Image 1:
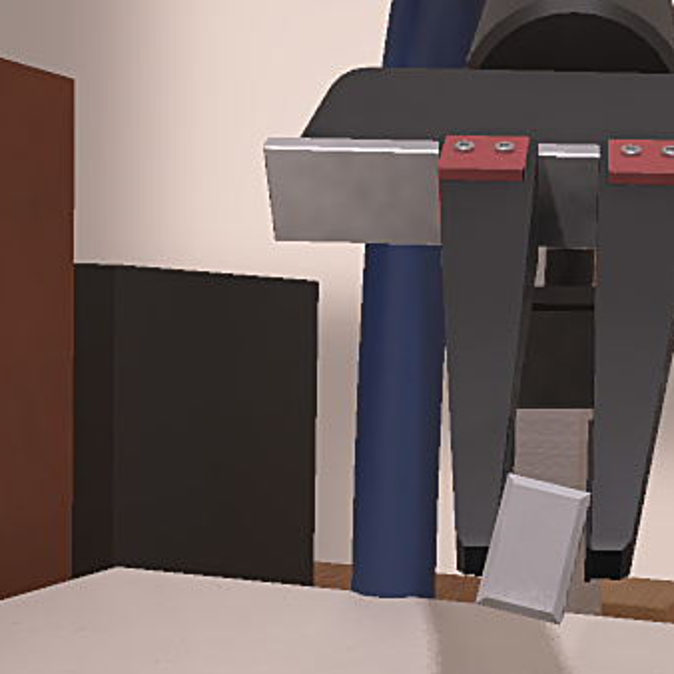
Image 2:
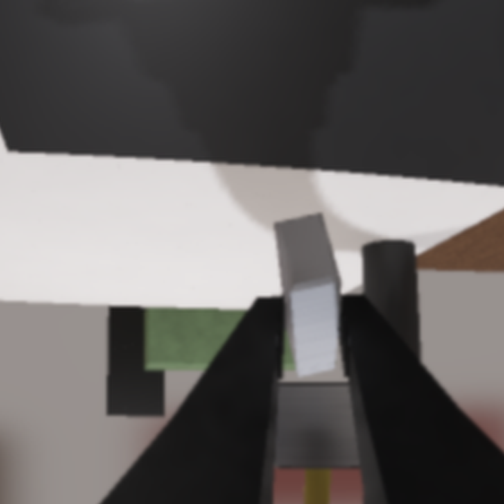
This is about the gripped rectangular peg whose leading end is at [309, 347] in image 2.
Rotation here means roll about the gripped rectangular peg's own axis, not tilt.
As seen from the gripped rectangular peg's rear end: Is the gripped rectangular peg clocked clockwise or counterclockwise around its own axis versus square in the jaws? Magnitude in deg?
counterclockwise, 12°
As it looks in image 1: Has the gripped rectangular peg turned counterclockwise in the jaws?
no
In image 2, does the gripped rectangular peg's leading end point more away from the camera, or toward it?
away
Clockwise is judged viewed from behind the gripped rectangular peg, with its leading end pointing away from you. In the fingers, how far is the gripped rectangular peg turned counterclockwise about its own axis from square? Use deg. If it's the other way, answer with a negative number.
12
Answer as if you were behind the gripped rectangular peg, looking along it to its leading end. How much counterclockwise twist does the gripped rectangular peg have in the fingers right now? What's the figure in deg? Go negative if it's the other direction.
12
